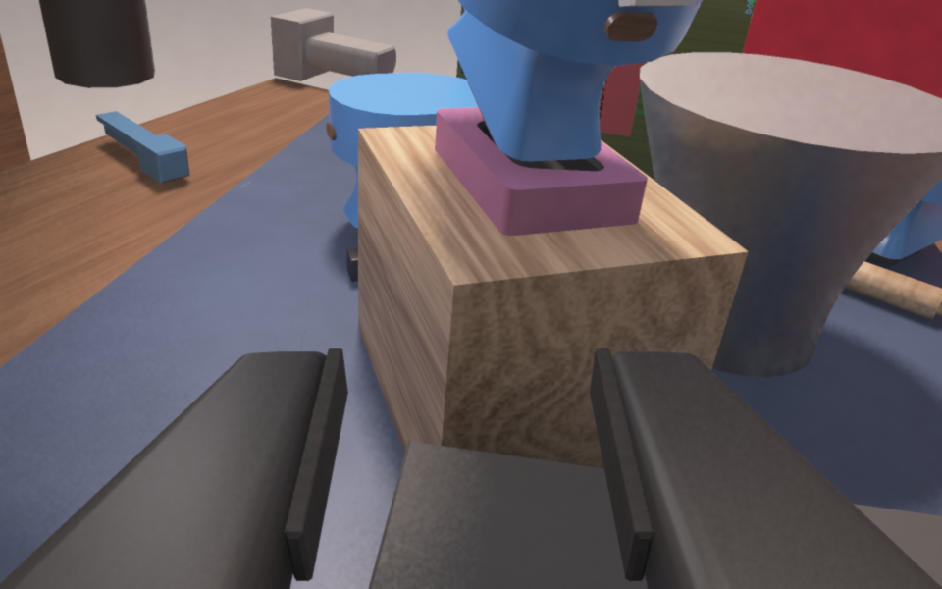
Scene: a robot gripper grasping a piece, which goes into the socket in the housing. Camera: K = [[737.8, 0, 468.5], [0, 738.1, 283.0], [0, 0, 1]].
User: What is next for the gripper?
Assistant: Tilt the piece's back end 9° left and 18° farther from the camera, pivoting on its lower end. Shift the piece 5 mm right and 2 mm closer to the camera. Then push it straight in.

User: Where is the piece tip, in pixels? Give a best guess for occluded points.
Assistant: (513, 111)

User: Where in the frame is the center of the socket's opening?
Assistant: (533, 141)

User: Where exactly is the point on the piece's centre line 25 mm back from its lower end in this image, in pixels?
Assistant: (544, 10)

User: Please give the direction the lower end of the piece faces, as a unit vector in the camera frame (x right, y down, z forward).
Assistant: [-0.20, 0.62, 0.76]

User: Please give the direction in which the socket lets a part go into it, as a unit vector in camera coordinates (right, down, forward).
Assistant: [-0.08, 0.85, 0.52]

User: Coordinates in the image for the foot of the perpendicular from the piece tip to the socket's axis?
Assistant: (537, 116)

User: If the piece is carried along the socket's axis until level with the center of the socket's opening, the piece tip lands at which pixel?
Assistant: (510, 136)
